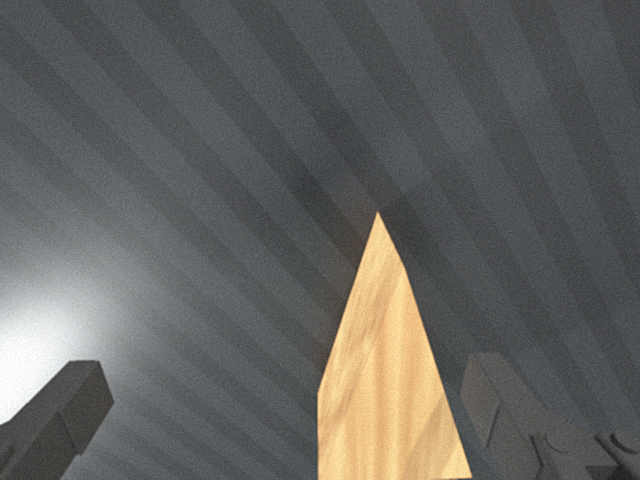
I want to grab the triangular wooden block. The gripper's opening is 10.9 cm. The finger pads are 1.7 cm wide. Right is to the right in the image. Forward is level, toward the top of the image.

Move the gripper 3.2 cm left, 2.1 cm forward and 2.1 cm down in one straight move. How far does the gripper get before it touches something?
About 0.9 cm

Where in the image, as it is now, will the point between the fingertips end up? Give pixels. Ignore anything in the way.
(192, 285)

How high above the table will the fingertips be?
2.3 cm

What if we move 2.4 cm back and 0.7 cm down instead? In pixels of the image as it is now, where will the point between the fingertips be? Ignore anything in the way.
(290, 412)
